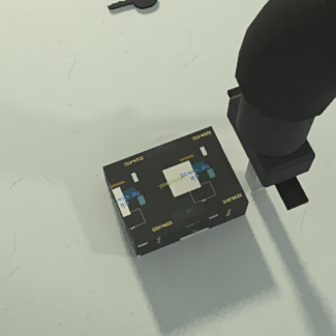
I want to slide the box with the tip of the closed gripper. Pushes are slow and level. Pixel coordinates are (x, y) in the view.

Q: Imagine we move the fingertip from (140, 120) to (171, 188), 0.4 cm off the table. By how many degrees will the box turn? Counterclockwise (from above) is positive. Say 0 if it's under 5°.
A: 0
